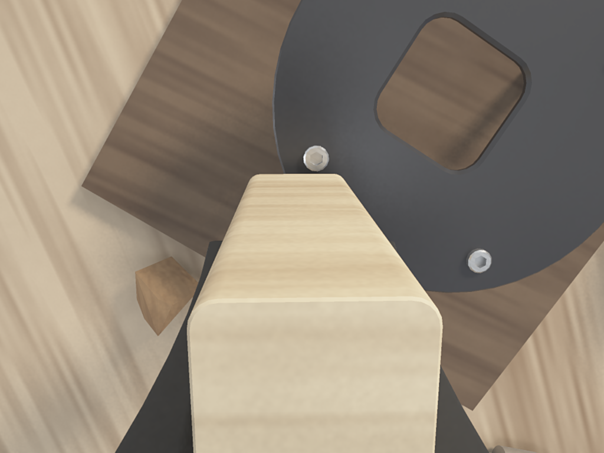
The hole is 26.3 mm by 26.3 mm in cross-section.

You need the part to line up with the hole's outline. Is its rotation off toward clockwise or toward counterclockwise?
It's off toward counterclockwise.
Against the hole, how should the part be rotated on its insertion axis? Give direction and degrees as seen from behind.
Clockwise 32°
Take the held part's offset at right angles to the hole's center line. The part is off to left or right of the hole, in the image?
Left
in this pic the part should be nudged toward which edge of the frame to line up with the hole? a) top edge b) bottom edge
a
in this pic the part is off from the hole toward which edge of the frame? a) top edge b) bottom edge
b
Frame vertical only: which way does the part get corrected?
Toward the top
